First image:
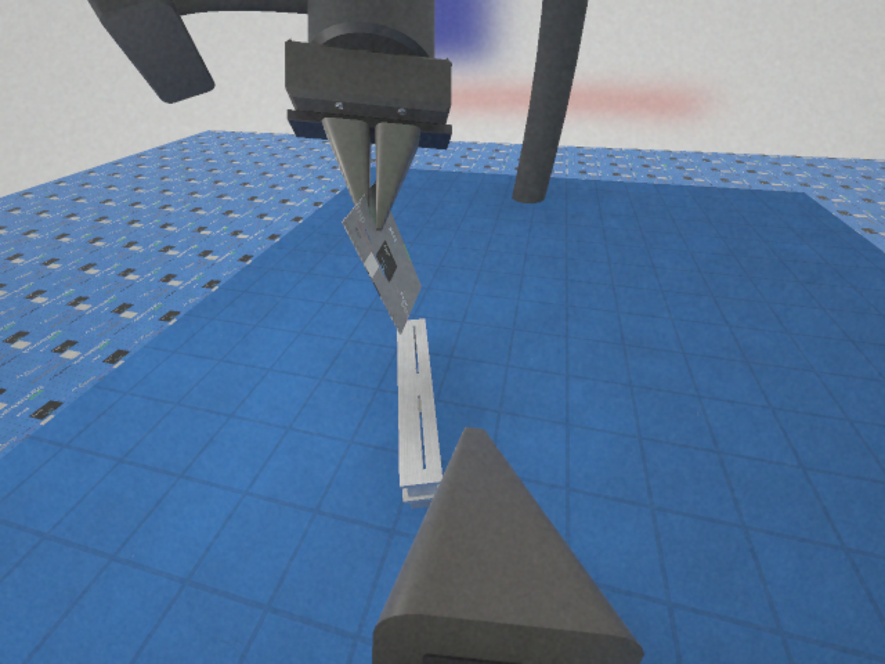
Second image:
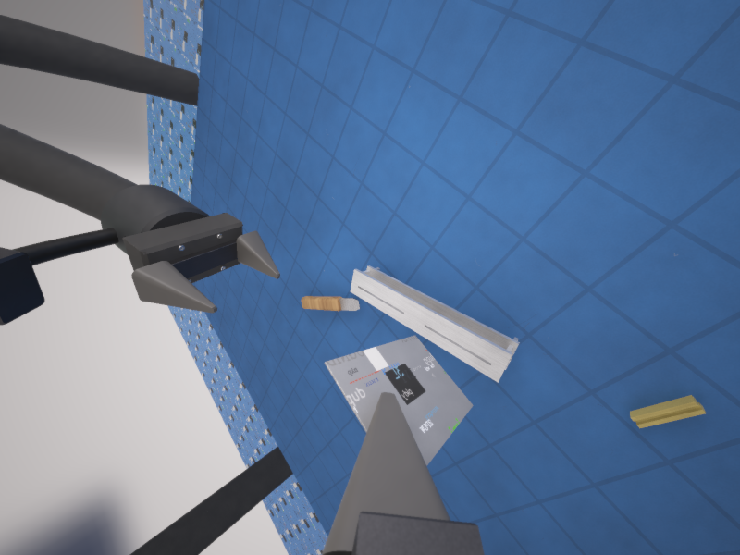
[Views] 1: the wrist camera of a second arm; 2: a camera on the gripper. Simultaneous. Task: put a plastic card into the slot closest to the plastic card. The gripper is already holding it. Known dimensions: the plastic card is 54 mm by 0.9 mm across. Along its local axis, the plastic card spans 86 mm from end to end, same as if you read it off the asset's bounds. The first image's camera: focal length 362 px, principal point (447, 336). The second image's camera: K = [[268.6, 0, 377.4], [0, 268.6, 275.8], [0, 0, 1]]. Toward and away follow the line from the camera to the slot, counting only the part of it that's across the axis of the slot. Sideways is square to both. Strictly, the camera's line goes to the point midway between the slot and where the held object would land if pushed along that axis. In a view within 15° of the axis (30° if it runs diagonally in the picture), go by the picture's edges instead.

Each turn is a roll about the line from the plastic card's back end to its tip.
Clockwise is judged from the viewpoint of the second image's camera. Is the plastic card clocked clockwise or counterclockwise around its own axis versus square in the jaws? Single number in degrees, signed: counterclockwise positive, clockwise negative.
-20

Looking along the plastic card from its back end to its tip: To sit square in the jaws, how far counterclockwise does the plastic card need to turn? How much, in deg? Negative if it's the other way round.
20

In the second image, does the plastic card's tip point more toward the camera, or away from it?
away
